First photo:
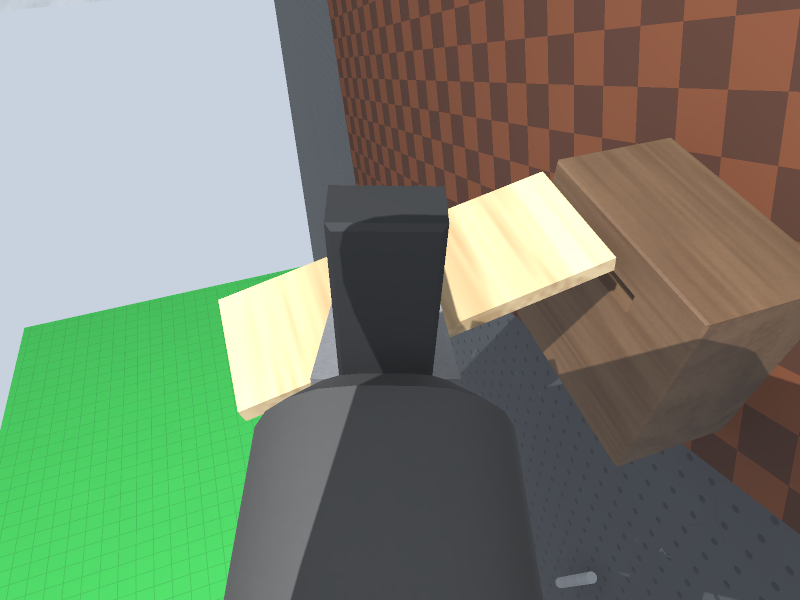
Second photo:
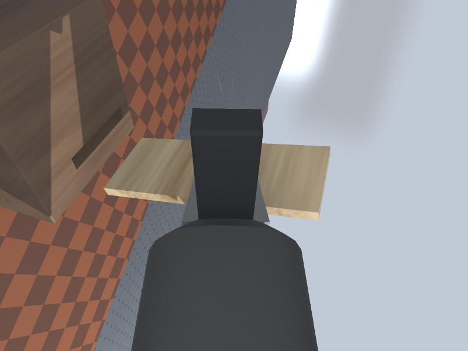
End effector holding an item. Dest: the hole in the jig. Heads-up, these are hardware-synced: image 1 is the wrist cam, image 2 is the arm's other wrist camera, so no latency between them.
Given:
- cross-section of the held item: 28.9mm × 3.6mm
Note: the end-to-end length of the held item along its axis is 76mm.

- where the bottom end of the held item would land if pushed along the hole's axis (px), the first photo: (606, 210)
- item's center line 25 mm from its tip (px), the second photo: (181, 169)

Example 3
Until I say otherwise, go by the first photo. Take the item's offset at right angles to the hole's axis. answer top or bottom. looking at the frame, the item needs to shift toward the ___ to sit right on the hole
bottom

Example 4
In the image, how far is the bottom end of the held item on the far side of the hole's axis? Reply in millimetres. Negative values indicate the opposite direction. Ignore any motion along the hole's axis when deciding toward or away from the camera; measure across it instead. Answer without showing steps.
-9

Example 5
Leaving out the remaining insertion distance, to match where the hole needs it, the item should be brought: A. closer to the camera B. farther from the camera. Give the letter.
B

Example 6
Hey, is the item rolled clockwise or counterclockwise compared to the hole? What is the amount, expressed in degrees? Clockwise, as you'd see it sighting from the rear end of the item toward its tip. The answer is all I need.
0.0°
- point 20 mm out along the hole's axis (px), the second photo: (149, 148)
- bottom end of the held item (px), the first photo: (576, 217)
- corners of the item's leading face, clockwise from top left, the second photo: (141, 137), (144, 144), (107, 194), (102, 188)
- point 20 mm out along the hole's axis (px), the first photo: (511, 276)
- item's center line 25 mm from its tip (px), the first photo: (466, 261)
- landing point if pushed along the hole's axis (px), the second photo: (109, 160)

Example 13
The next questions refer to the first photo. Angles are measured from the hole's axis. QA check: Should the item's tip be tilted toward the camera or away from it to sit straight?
The tip should be tilted 10.2° away from the camera.

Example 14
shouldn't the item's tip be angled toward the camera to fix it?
no
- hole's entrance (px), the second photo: (99, 136)
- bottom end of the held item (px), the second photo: (125, 164)
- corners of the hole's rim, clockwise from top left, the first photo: (559, 206), (634, 296), (626, 313), (554, 224)

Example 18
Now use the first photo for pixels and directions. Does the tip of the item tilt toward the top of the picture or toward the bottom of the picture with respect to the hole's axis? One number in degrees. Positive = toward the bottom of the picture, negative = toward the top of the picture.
-8.6

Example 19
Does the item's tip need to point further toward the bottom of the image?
Yes
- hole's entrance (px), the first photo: (591, 256)
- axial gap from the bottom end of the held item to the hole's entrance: 7 mm
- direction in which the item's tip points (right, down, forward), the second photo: [-0.93, -0.08, 0.35]

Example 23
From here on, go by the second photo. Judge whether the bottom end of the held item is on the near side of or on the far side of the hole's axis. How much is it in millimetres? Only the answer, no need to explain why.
far side, 10 mm

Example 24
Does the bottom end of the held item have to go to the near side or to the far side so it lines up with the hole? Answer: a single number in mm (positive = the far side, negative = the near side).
-10
